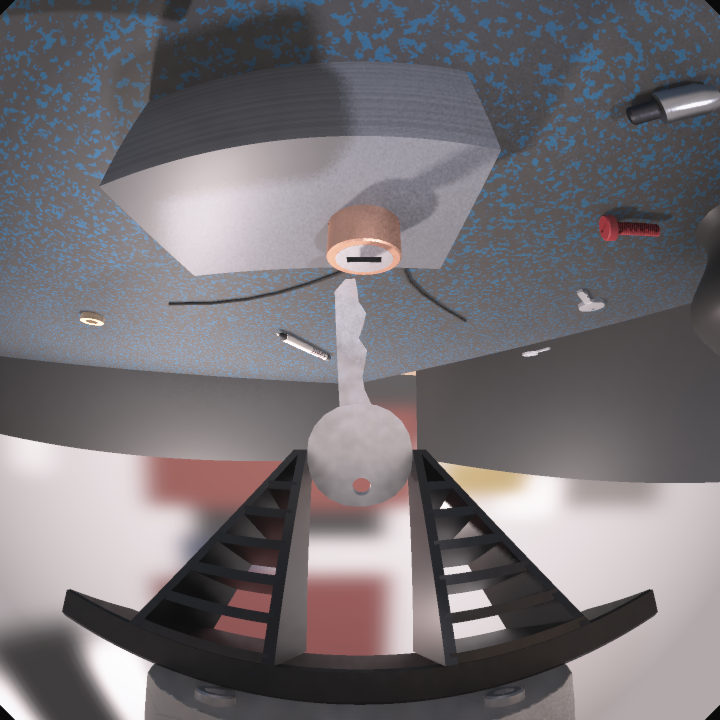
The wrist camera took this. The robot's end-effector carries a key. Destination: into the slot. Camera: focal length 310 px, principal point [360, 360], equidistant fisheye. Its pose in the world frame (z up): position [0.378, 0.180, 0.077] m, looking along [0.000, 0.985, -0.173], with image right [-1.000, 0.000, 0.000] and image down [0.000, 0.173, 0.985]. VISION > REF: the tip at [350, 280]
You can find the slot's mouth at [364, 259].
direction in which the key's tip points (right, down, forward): [-0.06, -0.98, 0.17]
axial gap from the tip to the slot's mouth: 4 mm
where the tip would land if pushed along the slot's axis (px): [350, 264]
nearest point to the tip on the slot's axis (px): [364, 275]
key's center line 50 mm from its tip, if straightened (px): [349, 498]
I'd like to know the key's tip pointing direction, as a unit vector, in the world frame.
[0.06, 0.00, -1.00]
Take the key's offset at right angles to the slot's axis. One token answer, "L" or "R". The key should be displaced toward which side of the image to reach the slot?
R
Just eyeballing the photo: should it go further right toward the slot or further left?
It should go further right.
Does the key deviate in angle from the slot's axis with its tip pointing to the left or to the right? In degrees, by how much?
left, 3°
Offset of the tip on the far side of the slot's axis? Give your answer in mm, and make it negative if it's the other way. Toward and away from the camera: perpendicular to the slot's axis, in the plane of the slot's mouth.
3
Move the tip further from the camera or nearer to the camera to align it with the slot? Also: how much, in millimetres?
nearer, 3 mm
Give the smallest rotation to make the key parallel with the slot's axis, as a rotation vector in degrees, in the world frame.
[0, 3, 0]
